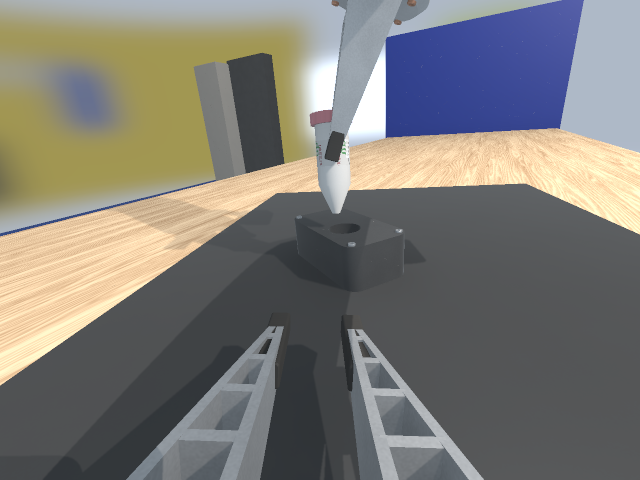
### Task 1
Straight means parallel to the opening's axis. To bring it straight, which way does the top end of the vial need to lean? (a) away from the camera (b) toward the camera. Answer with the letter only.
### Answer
b

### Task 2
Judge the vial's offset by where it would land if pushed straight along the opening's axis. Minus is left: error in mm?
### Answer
-5.5 mm

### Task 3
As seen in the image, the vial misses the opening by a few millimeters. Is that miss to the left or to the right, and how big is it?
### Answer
To the left, 5.5 mm

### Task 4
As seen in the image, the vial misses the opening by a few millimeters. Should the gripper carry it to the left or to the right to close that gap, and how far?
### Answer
To the right, 5.5 mm
